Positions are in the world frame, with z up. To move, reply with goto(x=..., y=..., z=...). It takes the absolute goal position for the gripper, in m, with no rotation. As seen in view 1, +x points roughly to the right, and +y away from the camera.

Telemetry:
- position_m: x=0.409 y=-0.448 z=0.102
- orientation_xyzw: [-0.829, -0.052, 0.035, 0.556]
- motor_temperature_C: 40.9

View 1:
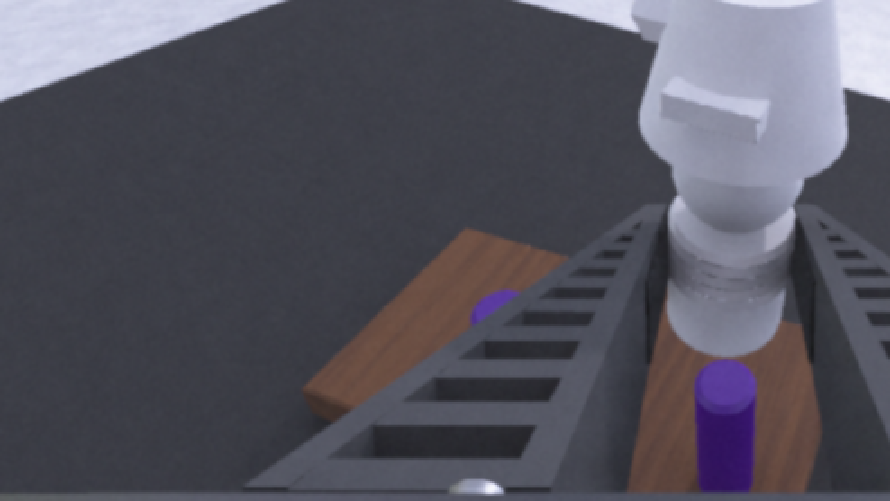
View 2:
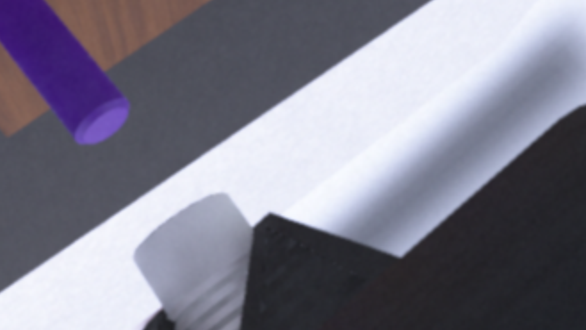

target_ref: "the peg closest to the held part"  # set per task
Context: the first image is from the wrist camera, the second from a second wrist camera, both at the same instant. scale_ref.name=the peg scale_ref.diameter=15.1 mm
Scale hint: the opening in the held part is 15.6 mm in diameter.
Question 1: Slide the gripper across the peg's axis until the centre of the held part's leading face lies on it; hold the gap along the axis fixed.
goto(x=0.409, y=-0.444, z=0.102)
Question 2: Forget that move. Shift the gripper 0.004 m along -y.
goto(x=0.409, y=-0.452, z=0.102)
